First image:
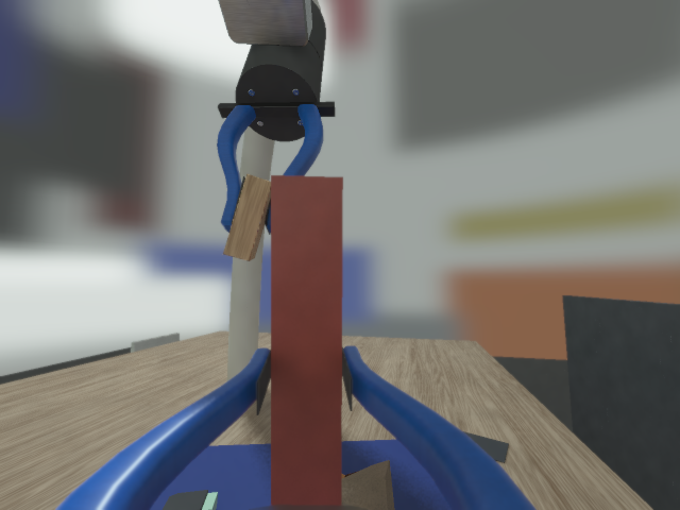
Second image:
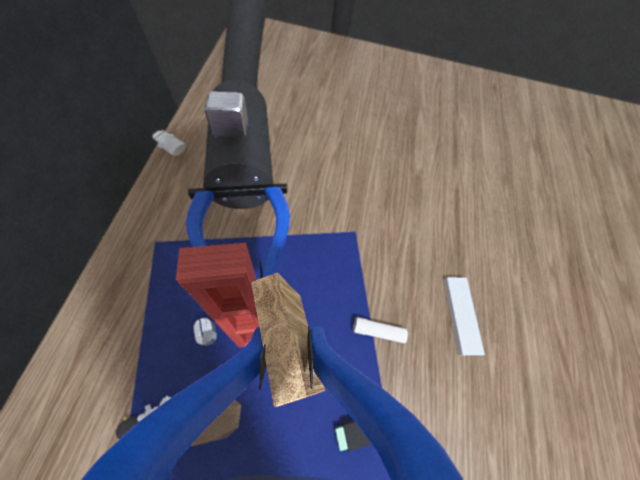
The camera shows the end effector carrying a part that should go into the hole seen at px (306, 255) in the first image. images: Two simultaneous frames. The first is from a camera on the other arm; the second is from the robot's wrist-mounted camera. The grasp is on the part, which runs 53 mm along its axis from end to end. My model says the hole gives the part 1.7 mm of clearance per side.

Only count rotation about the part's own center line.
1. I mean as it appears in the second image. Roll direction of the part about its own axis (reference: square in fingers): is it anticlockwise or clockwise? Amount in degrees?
16° anticlockwise
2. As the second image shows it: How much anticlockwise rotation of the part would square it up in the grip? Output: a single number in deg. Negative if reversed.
-16
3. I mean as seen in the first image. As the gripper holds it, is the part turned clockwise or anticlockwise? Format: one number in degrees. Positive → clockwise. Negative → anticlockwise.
16
